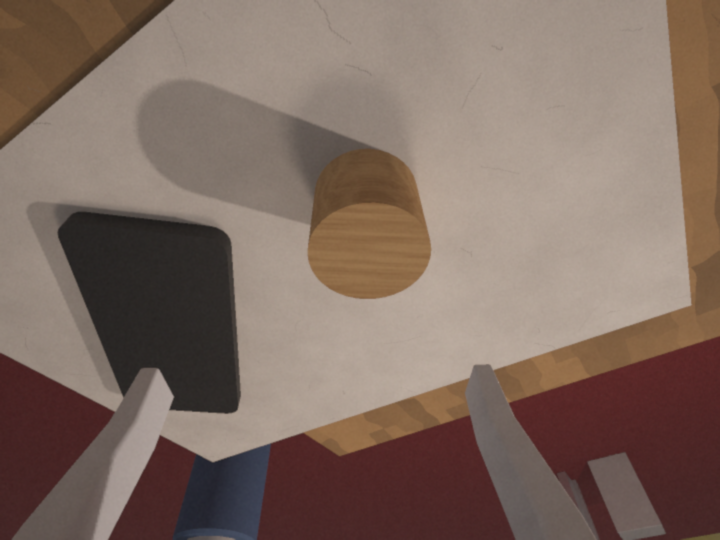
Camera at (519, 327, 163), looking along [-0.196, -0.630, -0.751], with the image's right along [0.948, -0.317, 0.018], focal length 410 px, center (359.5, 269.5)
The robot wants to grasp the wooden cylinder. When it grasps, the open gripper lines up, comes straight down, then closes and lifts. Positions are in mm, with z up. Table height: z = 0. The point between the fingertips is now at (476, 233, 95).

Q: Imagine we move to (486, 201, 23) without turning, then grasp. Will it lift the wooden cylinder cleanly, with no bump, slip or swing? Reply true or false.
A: false

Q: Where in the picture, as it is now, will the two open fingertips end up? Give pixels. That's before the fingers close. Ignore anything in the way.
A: (279, 281) and (466, 280)

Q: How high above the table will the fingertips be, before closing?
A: 23 mm

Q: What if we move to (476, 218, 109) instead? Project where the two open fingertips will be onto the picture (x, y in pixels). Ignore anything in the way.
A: (181, 453) and (487, 449)

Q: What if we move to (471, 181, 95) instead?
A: (240, 462) and (474, 458)

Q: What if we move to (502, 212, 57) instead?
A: (291, 311) and (521, 309)

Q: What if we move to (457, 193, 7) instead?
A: (238, 285) and (406, 283)
